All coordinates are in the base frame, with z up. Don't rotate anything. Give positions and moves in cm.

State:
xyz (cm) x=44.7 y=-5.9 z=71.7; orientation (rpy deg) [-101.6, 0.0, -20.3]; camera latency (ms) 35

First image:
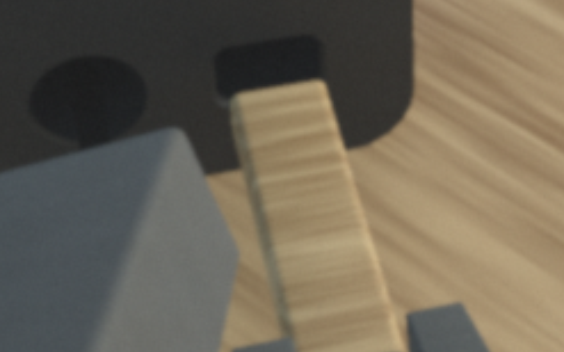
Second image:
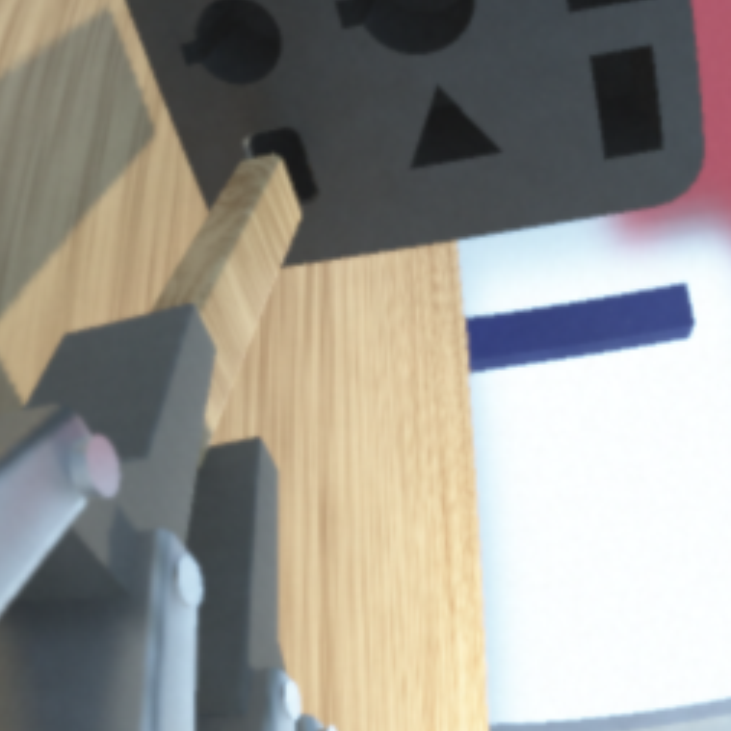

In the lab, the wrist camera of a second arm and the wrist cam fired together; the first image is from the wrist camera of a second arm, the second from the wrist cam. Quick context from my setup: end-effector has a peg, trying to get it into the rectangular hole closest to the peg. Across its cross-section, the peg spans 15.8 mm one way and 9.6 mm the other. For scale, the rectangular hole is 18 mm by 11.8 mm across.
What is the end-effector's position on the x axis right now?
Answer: 44.7
